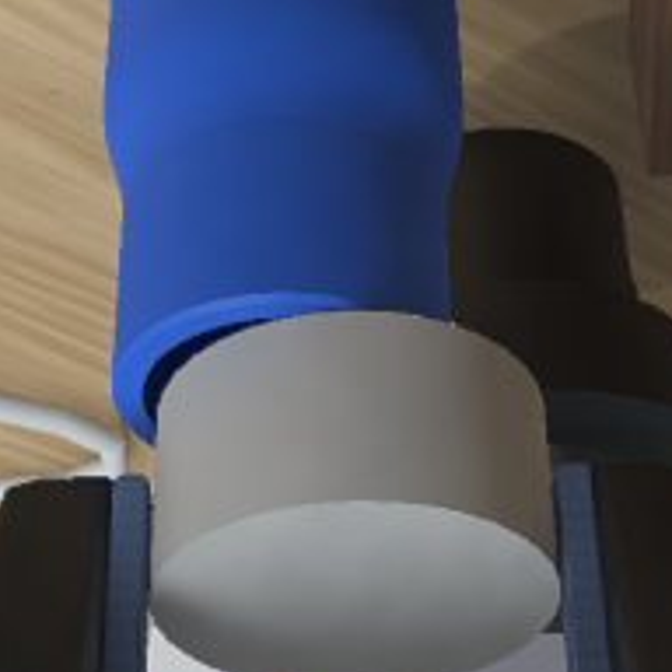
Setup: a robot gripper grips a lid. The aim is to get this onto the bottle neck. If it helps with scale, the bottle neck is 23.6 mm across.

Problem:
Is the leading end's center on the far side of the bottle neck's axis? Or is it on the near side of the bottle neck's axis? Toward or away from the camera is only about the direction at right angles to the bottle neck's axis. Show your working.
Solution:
Leading end at (351, 417), bottle neck at (284, 397)
Gap along the axis ≈ 0.2 mm
Pushed straight on, it lands at (351, 415)
Its miss has a component of 18.9 px to the far side
Scale that way ≈ 7.76 px/mm
Offset = 18.9 / 7.76 = 2.4 mm
Answer: far side
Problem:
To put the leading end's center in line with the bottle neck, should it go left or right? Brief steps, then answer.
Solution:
Leading end at (351, 417), bottle neck at (284, 397)
Gap along the axis ≈ 0.2 mm
Pushed straight on, it lands at (351, 415)
Its miss has a component of 66.9 px right
Scale that way ≈ 14.53 px/mm
Offset = 66.9 / 14.53 = 4.6 mm
Answer: left
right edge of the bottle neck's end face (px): (448, 395)
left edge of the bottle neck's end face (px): (118, 400)
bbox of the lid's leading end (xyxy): [158, 307, 542, 512]
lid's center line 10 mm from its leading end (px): (354, 547)
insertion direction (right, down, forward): [-0.03, -0.76, 0.65]
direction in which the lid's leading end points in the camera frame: [-0.03, -0.76, 0.65]
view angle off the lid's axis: 58°
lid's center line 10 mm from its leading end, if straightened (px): (354, 547)
